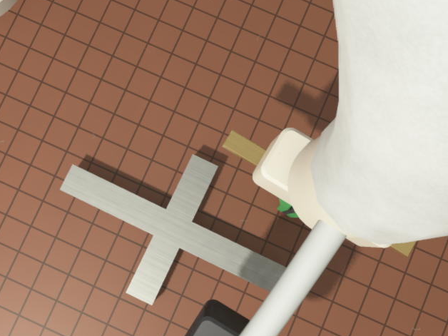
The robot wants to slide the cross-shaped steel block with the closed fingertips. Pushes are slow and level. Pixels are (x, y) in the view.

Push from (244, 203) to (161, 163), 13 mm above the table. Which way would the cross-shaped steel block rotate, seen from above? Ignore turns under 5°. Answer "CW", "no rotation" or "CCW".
CCW
